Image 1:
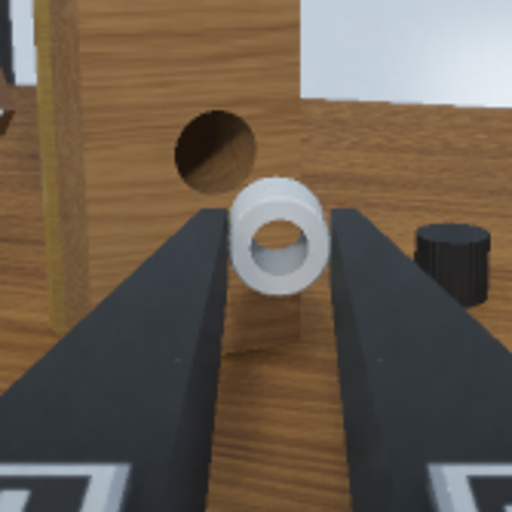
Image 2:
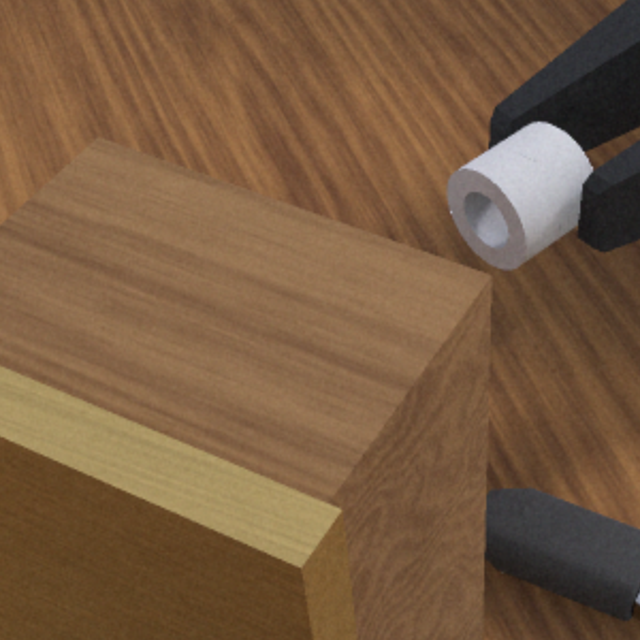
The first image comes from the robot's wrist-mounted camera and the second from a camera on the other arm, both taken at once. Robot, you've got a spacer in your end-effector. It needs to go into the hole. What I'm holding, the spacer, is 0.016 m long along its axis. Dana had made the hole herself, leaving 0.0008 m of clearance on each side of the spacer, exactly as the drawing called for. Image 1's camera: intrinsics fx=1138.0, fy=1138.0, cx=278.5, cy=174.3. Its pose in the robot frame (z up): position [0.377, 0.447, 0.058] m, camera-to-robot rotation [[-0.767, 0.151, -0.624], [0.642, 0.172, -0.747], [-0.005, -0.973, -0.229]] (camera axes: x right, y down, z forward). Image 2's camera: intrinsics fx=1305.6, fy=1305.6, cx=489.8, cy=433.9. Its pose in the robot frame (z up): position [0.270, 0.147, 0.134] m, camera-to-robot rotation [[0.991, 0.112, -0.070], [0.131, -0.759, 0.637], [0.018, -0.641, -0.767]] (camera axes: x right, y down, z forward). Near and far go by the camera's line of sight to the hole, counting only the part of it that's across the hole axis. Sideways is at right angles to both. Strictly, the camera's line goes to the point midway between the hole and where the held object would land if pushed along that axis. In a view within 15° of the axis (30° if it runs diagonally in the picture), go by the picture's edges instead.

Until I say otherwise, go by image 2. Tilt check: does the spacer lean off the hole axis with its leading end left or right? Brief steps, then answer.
Leading end at (485, 220)
10 mm back along its center line: (532, 189)
If it were straight, that would be at (514, 182)
The difference has a component of 18.0 px right
At about 6.5 px/mm, that's 18.0 / 6.5 = 2.8 mm
Its rear end leans asin(2.8 / 10) = 16° that way, so its leading end points left
Answer: left
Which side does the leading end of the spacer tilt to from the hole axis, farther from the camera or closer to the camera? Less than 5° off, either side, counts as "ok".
farther
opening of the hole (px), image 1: (216, 153)
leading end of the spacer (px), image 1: (276, 223)
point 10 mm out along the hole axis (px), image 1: (231, 162)
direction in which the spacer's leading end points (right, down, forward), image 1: [-0.04, -0.20, 0.98]
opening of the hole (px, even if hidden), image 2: (284, 414)
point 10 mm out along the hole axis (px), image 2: (324, 363)
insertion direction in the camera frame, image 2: [-0.44, 0.68, -0.58]
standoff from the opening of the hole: 48.6 mm
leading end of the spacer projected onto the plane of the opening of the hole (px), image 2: (319, 441)
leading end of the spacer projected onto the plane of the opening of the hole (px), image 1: (195, 167)
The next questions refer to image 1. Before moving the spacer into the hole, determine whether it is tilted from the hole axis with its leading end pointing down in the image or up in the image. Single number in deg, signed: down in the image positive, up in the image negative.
1
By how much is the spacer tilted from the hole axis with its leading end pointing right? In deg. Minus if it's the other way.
19
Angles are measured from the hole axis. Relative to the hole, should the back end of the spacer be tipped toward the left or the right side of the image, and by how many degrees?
Toward the right side, 19 degrees
